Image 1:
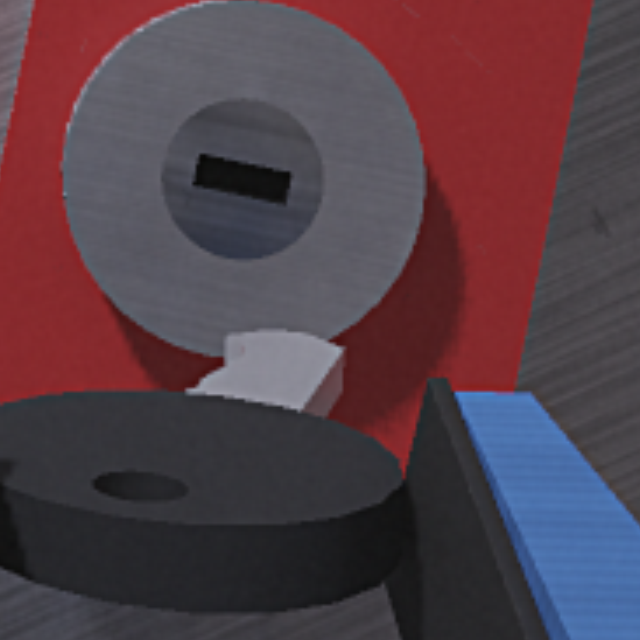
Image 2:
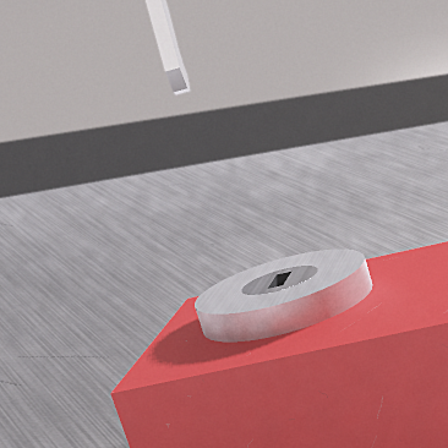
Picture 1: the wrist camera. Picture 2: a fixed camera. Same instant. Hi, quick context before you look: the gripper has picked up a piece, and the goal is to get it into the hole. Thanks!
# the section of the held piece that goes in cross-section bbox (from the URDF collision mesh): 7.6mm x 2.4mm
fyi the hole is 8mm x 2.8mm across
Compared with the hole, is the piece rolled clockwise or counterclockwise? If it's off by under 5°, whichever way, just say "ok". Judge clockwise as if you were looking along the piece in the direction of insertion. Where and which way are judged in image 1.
Counterclockwise
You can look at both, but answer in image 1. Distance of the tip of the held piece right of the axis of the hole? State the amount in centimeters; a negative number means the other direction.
-0.1
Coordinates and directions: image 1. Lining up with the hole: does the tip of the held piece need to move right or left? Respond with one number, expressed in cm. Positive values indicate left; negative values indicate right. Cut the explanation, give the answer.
-0.1
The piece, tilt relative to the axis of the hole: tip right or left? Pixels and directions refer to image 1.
Right
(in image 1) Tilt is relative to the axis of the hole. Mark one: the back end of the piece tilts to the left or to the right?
left
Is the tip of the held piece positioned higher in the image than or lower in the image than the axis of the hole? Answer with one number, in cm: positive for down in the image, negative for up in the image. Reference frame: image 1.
+0.6
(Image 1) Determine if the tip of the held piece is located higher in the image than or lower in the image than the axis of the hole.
Lower
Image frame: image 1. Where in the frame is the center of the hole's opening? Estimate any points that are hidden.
[242, 179]
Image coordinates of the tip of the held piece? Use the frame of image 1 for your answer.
[288, 351]
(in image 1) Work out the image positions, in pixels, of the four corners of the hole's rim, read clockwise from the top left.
[199, 152], [292, 172], [286, 205], [192, 185]
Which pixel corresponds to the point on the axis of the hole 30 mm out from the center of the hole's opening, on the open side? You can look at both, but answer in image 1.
[298, 235]
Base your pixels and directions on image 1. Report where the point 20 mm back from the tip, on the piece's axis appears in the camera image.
[217, 434]
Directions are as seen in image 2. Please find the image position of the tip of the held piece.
[181, 91]
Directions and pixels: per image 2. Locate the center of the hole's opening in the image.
[279, 280]
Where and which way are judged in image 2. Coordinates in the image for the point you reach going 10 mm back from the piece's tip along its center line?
[165, 32]
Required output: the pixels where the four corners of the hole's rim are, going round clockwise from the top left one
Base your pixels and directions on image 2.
[276, 274], [291, 271], [283, 285], [267, 289]
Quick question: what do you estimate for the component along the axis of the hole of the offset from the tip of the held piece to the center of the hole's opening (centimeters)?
3.5
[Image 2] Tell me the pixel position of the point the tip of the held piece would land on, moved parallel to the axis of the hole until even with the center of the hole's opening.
[243, 288]
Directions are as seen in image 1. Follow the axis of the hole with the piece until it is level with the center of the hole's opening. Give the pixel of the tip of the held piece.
[225, 256]
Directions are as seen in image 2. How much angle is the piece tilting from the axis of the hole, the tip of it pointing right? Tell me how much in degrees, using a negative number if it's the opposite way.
-1.8
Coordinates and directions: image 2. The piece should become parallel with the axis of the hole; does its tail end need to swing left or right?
Left
